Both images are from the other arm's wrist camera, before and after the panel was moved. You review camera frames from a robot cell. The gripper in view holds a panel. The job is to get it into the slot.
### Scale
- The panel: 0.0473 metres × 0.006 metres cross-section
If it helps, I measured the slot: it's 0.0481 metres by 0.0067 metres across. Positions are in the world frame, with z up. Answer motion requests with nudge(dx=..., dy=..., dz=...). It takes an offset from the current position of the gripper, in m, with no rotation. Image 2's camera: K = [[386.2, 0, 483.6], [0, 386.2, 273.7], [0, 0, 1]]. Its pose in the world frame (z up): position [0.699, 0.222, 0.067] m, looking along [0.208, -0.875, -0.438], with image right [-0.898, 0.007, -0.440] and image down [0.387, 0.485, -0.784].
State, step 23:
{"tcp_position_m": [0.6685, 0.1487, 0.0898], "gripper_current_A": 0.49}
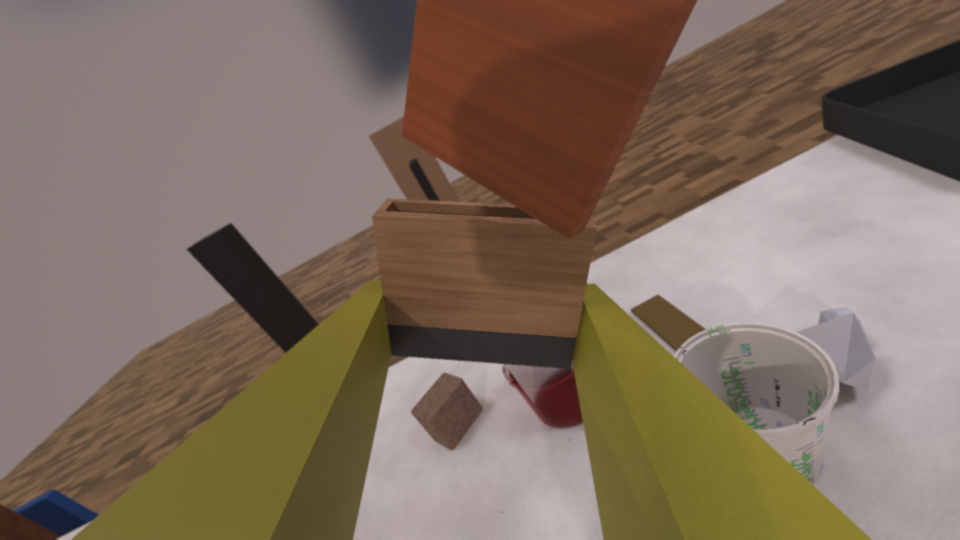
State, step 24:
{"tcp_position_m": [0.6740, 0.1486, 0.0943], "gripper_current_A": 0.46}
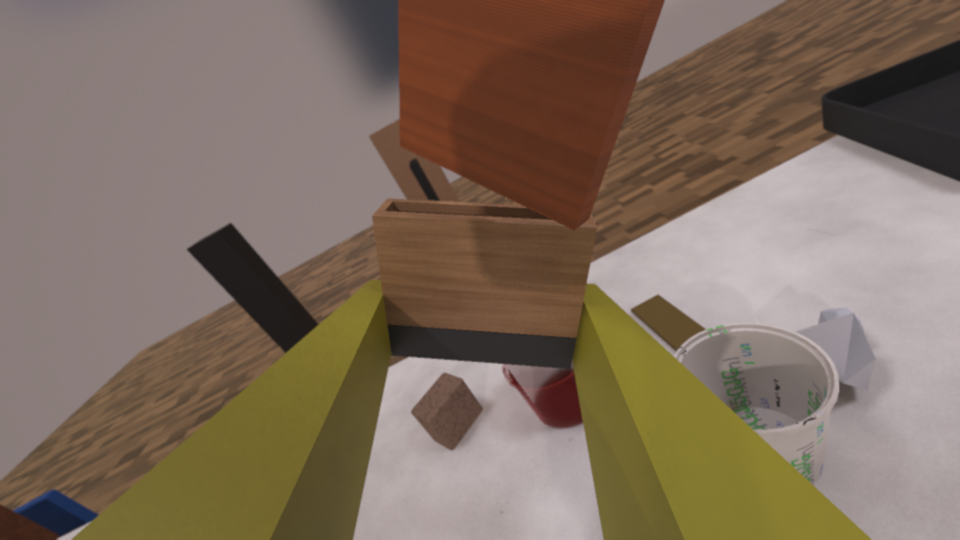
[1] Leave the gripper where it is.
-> nudge(dx=0.0000, dy=0.0000, dz=0.0000)
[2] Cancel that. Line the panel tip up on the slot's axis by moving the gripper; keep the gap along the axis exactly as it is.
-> nudge(dx=-0.0002, dy=-0.0071, dz=0.0001)
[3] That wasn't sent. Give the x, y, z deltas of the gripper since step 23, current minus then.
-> [0.0055, -0.0001, 0.0045]
